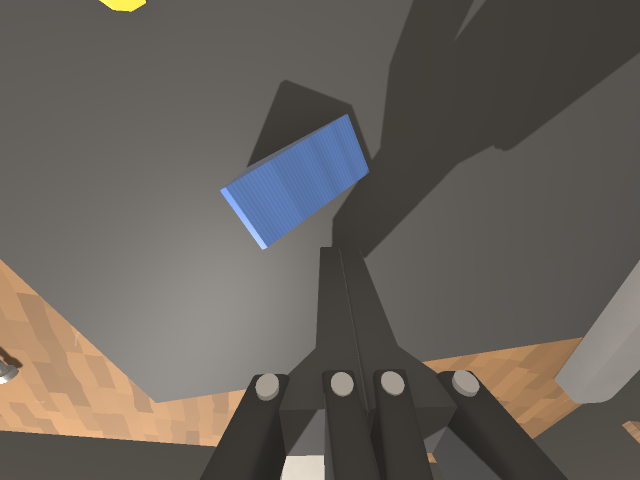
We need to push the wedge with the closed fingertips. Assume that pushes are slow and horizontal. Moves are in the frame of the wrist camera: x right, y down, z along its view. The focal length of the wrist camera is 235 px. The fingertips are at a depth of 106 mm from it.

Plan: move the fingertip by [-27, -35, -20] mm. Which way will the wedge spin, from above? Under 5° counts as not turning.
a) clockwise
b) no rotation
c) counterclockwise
a

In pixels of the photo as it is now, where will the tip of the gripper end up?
[269, 177]

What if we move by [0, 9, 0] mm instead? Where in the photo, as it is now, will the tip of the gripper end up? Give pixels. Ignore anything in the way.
[338, 287]
